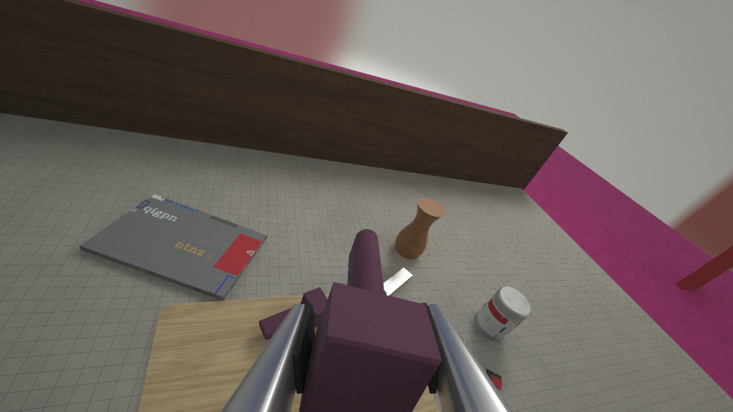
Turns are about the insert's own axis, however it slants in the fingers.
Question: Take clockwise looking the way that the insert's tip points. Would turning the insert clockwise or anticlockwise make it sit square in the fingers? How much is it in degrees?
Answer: Anticlockwise, 18°
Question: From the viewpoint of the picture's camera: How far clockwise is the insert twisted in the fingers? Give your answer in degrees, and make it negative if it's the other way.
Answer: 18
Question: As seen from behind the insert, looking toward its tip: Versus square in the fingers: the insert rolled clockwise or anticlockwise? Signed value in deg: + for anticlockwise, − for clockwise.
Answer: -18
